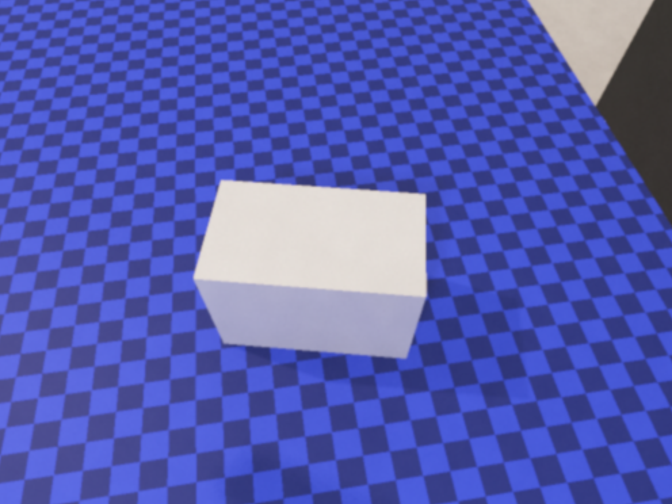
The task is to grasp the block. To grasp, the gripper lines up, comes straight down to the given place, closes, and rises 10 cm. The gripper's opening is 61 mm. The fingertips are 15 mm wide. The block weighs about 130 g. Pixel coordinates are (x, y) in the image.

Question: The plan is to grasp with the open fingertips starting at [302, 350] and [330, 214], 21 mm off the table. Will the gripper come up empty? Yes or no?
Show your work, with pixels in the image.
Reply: Way in: clear.
The fingers overlap it by 28 mm from their tips.
Width at the pads: 41 mm
Once gripped, the pads press on it head-on.
Weight: about 130 g
Center of mass: [318, 273], 1 mm horizontally from the middle of where it's gripped
The pads can hold that.
Answer: No
